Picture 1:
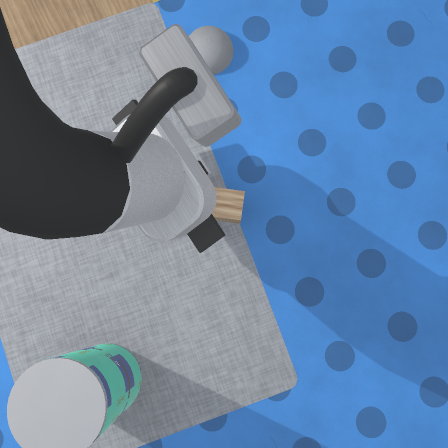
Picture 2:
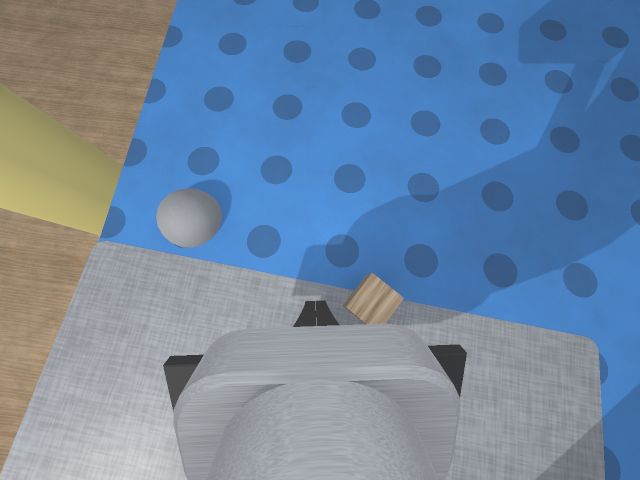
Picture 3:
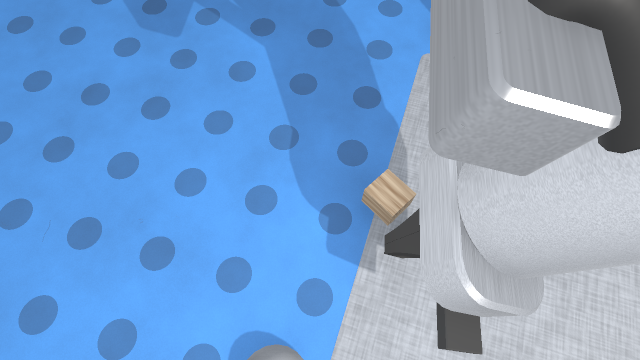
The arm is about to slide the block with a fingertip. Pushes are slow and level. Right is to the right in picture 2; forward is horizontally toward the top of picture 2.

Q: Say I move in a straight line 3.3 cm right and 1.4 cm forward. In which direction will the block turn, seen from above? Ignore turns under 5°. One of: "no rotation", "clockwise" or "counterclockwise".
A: clockwise
